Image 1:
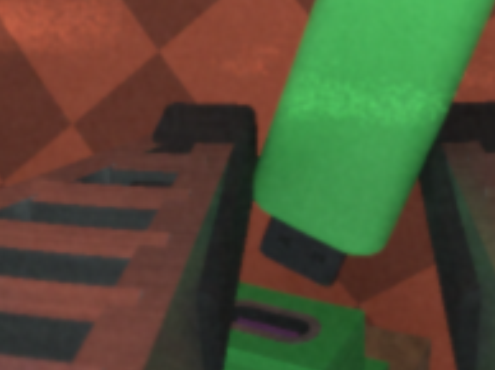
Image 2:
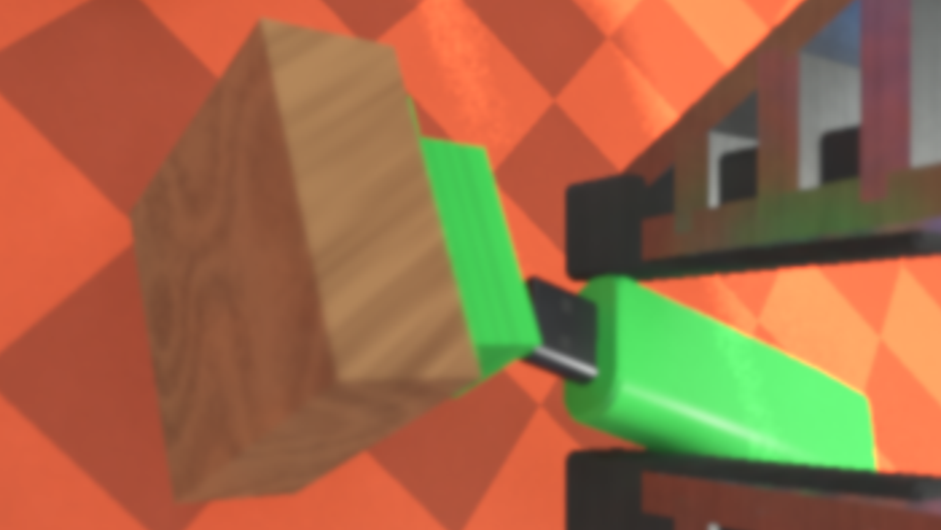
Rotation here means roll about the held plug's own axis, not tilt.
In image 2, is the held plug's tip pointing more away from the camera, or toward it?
toward
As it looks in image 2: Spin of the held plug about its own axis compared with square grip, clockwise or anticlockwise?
anticlockwise
